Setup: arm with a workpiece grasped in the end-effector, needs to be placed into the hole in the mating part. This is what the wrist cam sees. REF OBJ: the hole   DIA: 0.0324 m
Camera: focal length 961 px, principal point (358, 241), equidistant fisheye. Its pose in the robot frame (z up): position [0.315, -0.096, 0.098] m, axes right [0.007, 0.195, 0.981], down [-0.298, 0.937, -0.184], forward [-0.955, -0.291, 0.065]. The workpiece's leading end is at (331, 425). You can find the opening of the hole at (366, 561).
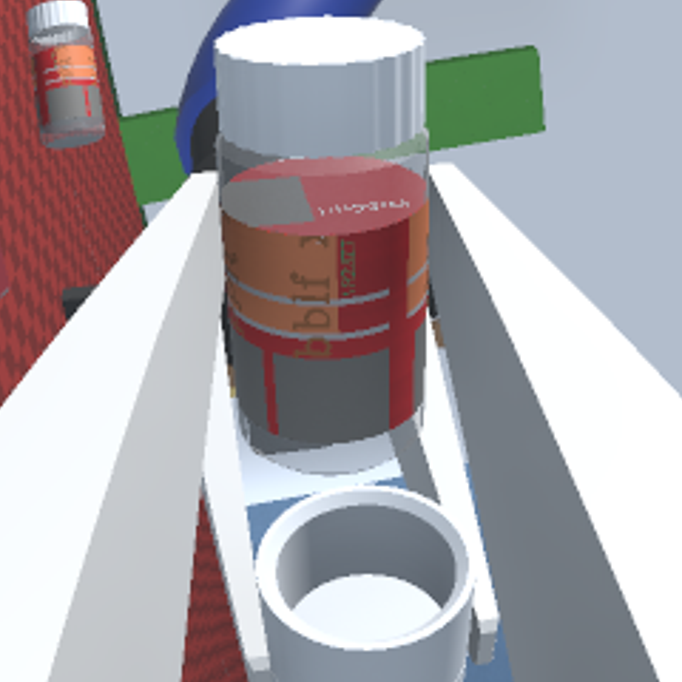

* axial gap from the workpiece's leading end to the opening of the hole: 28.6 mm
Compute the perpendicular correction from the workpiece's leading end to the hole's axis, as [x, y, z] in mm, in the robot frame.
[3.3, 4.4, 4.5]
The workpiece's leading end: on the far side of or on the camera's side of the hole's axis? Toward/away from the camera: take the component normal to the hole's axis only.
far side
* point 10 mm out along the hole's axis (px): (365, 523)
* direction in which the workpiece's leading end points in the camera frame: [0.01, 0.90, 0.43]
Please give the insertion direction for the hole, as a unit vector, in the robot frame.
[-0.74, 0.66, -0.11]
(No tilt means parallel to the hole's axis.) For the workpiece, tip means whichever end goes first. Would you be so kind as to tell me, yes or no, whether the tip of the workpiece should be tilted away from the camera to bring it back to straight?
Yes
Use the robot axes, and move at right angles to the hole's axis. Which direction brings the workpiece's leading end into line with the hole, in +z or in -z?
+z
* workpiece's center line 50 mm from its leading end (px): (322, 130)
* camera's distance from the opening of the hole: 17.4 cm
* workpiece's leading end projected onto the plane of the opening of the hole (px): (336, 542)
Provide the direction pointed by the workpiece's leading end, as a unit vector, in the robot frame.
[-0.68, 0.72, -0.12]
